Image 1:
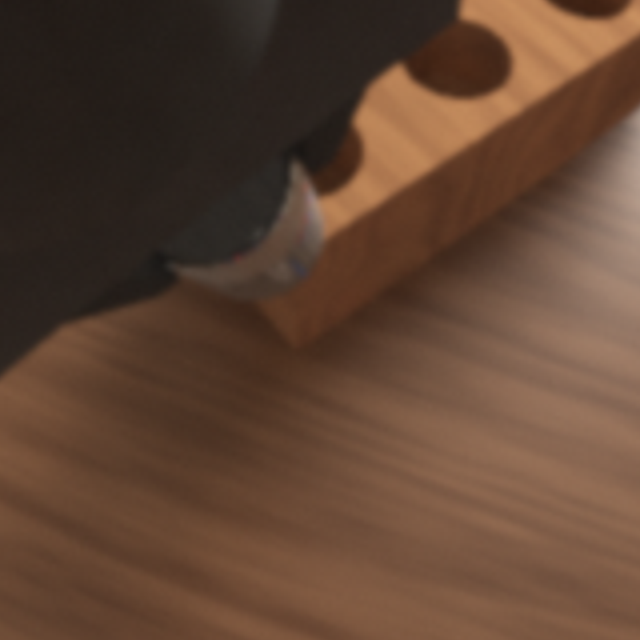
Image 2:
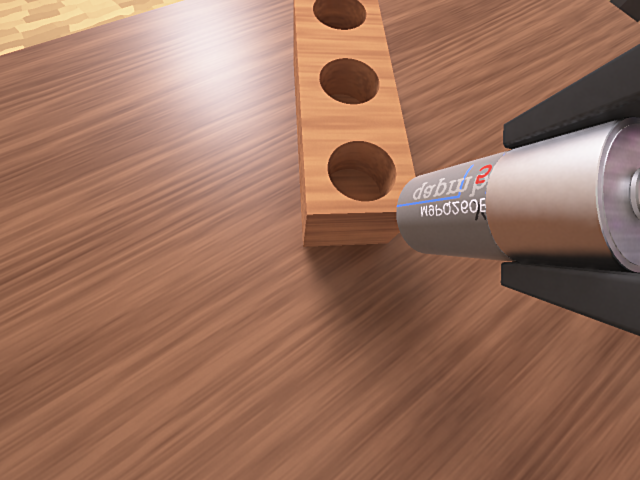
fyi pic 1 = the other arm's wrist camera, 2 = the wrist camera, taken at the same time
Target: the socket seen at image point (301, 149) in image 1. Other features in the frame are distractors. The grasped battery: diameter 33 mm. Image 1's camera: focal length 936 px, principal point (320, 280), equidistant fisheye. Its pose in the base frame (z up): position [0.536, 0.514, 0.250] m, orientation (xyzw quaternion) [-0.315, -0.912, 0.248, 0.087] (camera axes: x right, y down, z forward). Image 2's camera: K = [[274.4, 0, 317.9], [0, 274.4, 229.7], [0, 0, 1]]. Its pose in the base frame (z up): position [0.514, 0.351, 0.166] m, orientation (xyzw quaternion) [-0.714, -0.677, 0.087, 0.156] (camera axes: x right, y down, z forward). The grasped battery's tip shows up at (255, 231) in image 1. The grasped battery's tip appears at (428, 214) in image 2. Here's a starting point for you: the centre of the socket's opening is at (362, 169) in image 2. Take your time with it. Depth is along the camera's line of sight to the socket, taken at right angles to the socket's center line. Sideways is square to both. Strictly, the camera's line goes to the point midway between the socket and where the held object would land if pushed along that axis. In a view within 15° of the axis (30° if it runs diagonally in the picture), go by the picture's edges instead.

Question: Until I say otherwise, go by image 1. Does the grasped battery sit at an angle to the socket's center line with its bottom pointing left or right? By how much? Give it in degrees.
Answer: right, 7 degrees

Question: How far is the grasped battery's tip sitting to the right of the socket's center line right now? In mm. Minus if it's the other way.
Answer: -12.8

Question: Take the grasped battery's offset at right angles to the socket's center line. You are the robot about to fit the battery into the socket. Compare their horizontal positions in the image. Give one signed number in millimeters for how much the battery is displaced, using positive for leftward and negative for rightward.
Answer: +12.8 mm

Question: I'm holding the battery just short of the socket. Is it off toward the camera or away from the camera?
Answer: It's off toward the camera.

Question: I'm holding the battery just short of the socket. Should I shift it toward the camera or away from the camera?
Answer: I should shift it away from the camera.

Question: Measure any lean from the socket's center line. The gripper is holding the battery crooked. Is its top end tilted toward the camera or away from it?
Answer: toward

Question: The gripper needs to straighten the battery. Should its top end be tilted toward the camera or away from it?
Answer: away
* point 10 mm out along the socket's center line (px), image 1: (300, 126)
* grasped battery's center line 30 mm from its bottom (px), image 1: (231, 208)
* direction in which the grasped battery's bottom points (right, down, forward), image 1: [0.09, 0.11, 0.99]
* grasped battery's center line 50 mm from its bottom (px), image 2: (577, 200)
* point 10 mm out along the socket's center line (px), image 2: (367, 157)
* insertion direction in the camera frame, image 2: [-0.09, 0.34, 0.94]
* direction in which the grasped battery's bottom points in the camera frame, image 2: [-0.36, 0.01, 0.93]
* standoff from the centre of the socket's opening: 13.1 mm
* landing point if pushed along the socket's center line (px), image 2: (415, 225)
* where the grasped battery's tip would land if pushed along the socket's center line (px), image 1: (258, 260)
